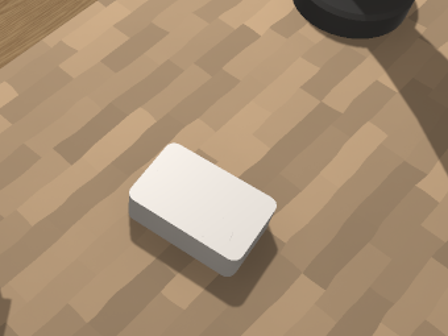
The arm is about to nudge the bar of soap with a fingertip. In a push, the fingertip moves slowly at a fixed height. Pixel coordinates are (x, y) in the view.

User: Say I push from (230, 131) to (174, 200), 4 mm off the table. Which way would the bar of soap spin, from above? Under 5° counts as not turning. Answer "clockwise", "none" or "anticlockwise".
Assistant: anticlockwise
